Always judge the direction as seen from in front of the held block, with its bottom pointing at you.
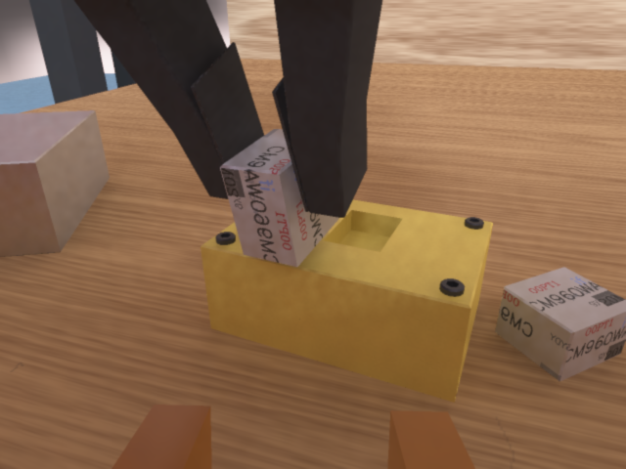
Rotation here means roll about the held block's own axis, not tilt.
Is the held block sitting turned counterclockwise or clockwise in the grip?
Counterclockwise
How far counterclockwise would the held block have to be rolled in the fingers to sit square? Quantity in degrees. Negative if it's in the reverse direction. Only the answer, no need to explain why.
-4.8
